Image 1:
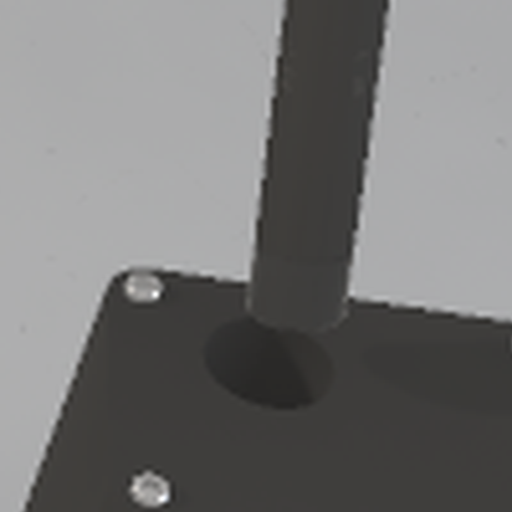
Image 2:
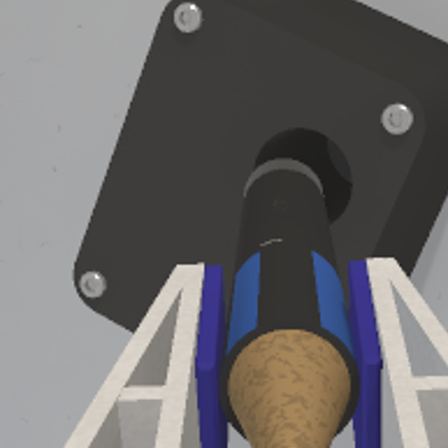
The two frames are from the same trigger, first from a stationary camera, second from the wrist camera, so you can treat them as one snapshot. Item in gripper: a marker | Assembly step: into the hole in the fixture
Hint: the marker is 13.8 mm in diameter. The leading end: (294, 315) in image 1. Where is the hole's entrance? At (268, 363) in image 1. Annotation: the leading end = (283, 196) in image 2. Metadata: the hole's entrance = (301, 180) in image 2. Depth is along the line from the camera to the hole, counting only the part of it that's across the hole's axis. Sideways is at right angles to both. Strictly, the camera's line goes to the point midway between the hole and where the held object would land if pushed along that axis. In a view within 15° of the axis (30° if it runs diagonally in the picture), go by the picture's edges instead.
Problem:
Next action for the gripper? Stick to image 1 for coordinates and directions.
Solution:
Tilt the marker's back end 14 degrees to the right and 17 degrees toward the viewer, pivoting on its leading end. Then guide it straight in.
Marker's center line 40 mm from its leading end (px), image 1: (329, 54)
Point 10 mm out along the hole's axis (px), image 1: (289, 314)
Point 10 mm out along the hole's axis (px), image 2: (282, 191)
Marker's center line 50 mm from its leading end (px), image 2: (285, 272)
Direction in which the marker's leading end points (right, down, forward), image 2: [-0.03, -0.20, 0.98]
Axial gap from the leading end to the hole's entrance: 9.5 mm
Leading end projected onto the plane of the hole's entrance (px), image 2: (302, 186)
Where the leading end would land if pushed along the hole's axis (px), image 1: (274, 362)

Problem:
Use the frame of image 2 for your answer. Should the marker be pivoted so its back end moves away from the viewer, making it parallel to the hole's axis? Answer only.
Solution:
Yes

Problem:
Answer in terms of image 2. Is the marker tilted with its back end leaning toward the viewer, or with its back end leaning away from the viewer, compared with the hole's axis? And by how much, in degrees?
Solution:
Toward, 19 degrees
